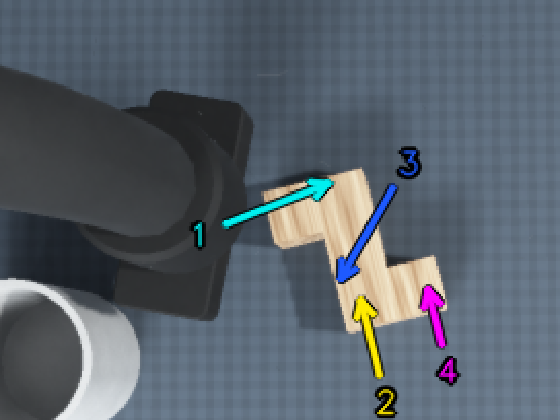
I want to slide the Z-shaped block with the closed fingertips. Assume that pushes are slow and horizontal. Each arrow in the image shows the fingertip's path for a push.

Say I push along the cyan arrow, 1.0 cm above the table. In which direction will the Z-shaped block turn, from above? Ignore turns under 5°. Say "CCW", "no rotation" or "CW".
CW
